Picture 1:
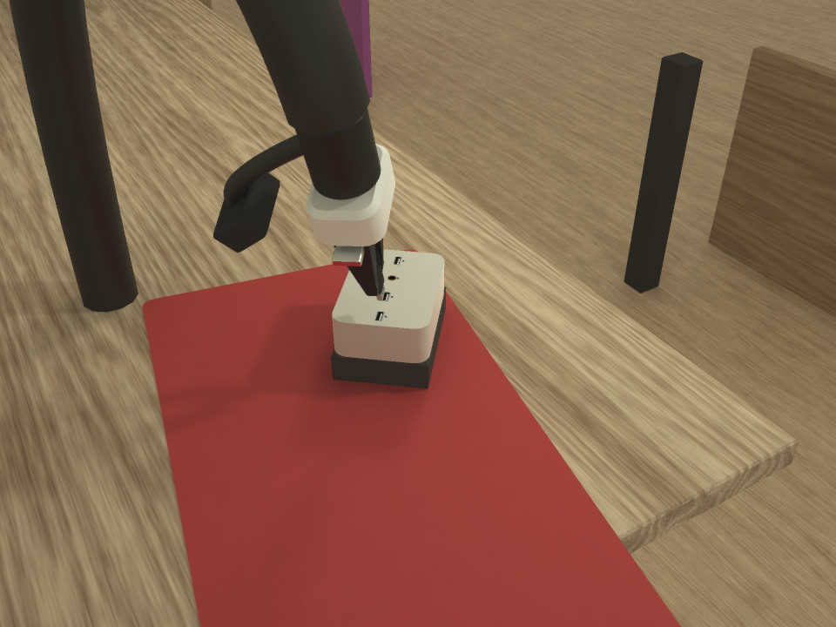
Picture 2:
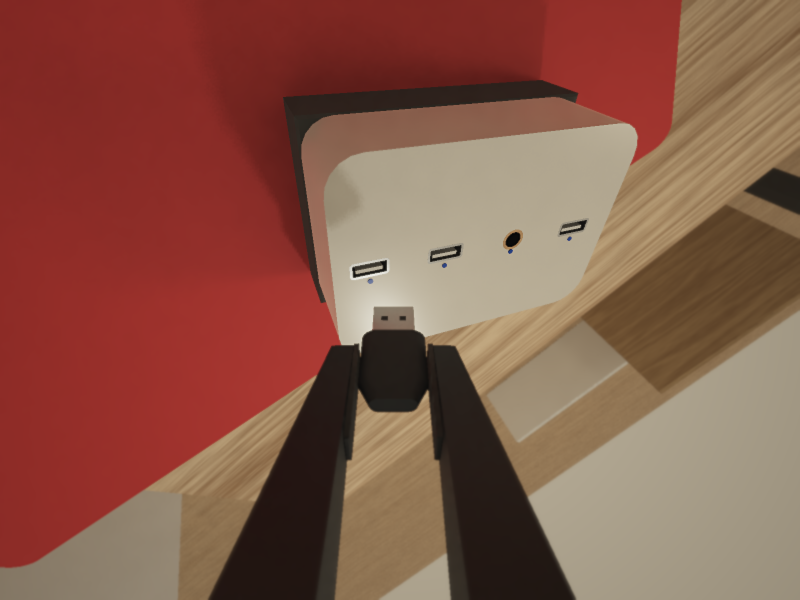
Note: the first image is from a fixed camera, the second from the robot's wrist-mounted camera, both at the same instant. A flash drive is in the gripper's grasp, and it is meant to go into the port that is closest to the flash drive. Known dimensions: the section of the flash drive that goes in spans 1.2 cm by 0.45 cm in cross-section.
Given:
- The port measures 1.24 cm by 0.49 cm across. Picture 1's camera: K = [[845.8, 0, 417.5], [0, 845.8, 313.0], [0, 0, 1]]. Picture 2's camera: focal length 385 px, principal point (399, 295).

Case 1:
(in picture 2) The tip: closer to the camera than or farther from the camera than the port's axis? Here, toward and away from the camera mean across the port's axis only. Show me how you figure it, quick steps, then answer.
Picture 2: tip at (393, 311), port at (369, 268)
Picture 1: tip at (381, 294), port at (379, 316)
Let g be the gap along the axis, d the offset away from picture 2's camera, and s the offset to the right in picture 2
s ≈ 0.2 mm
In picture 2 it looks 14.9 mm out along the axis: 0.64 g + 0.77 d = 14.9
In picture 1 it looks 1.9 mm across the axis (right is positive): 0.99 d - 0.16 s = 1.9
Solving: g = 20.9 mm, d = 2.0 mm
So: Farther
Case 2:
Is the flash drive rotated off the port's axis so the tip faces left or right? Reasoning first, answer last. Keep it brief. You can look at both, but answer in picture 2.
Tip at (393, 311)
30 mm back along its center line: (393, 390)
If it were straight, that would be at (435, 389)
The difference has a component of 36.9 px left
At about 4.07 px/mm, that's 36.9 / 4.07 = 9.1 mm
Its rear end leans asin(9.1 / 30) = 18° that way, so its tip points right
So: Right
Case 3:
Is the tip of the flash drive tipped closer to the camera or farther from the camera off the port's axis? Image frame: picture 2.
Farther
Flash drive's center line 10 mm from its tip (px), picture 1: (379, 287)
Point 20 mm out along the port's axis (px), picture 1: (378, 296)
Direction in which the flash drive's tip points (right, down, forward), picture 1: [0.12, 0.56, 0.82]
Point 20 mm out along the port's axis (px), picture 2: (390, 306)
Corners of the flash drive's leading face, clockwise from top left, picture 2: (373, 305), (413, 306), (413, 317), (374, 317)
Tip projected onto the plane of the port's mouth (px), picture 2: (372, 272)
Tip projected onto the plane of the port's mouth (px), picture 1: (381, 315)
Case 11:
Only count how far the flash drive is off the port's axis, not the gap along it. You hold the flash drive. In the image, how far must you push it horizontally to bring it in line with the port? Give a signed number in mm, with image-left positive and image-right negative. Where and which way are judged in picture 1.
+1.9 mm
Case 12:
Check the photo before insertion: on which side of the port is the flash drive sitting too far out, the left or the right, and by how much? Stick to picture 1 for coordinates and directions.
The right, 1.9 mm
